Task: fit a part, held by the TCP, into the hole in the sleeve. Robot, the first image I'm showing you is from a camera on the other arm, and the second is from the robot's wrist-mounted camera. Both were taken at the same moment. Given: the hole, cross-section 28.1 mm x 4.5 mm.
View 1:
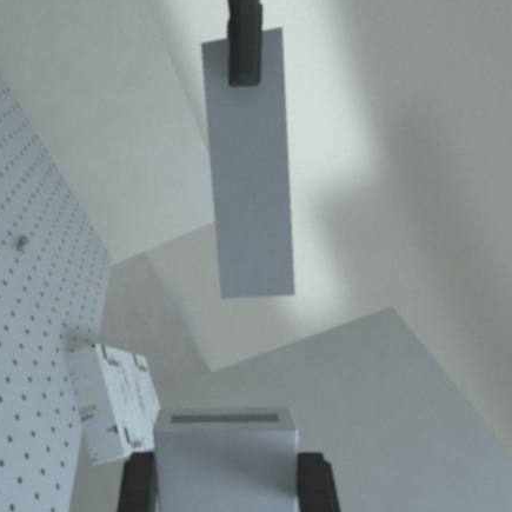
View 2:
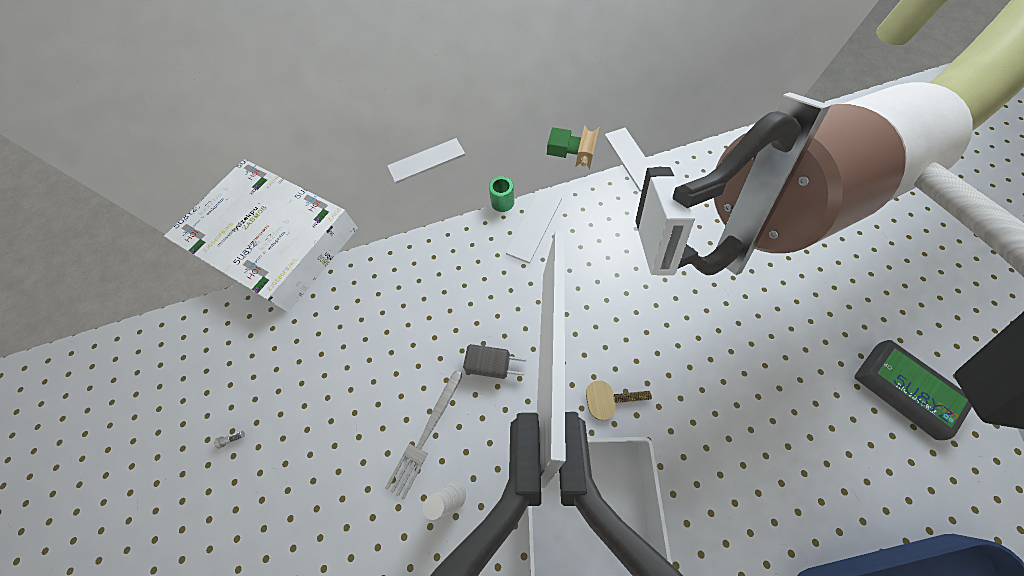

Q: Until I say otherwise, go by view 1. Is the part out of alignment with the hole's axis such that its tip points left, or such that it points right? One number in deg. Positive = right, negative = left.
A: 2.9
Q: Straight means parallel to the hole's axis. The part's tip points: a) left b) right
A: b
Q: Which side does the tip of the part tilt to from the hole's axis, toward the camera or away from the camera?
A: Toward
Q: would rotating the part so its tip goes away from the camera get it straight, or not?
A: yes
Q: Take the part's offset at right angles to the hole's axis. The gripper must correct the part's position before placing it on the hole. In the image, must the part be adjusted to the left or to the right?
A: To the left
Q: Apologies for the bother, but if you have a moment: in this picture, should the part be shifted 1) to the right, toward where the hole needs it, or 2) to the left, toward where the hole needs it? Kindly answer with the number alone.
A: 2
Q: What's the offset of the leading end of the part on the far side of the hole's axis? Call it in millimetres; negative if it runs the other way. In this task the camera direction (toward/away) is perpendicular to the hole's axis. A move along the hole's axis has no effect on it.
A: 59.0
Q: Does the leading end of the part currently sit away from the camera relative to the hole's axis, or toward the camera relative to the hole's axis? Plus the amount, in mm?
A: Away, 59.0 mm
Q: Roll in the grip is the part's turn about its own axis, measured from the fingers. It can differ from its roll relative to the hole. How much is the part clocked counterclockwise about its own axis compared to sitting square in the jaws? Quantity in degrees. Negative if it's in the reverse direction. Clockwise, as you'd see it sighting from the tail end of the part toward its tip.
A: -12.1
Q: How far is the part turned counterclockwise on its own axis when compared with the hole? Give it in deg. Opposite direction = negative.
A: -10.1
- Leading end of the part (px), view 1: (257, 296)
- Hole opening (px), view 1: (223, 417)
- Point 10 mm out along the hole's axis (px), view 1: (222, 382)
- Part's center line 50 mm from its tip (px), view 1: (248, 158)
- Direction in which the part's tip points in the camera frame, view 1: [0.09, 0.98, 0.19]
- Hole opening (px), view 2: (671, 249)
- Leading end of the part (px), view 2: (553, 254)
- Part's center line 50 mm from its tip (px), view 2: (550, 353)
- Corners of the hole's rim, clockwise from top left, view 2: (673, 225), (684, 225), (669, 270), (660, 270)
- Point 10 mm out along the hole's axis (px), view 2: (676, 263)
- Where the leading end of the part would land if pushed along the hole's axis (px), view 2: (552, 226)
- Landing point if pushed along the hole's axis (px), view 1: (258, 346)
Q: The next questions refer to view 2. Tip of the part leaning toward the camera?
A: Yes
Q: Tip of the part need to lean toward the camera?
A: No
